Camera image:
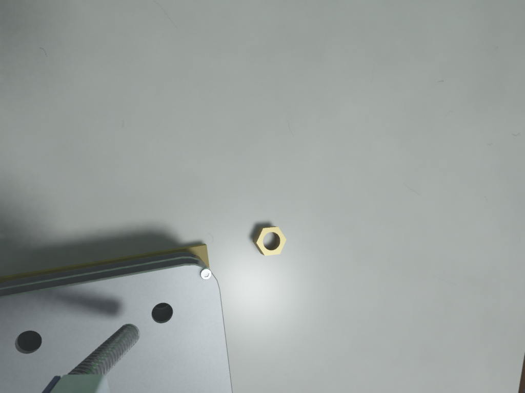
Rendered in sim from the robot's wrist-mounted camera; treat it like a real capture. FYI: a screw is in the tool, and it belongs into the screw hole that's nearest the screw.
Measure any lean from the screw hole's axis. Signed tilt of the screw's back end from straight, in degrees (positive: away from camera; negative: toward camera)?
+3°

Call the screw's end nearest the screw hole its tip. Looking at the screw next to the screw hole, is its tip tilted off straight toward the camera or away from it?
Its tip is tilted off toward the camera.

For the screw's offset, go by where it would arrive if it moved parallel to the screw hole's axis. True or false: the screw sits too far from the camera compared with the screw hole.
True

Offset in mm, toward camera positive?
-1.6 mm

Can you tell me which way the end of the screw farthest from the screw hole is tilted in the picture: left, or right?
Left

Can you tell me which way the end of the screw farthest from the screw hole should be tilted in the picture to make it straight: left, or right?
Right

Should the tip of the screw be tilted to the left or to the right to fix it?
The tip should be tilted to the left.

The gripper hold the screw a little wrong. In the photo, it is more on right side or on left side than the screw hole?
Left side

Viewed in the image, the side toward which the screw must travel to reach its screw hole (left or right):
Right
